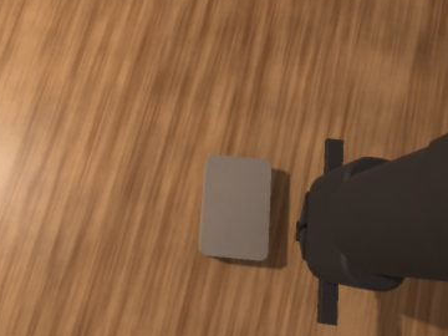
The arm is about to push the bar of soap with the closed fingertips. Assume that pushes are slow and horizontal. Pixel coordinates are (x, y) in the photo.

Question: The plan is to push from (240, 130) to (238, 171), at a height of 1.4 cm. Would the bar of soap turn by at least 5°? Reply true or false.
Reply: false

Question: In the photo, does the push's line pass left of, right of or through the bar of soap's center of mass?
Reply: Through it

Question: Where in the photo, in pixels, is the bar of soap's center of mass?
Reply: (234, 207)

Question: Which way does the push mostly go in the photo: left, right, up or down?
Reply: down
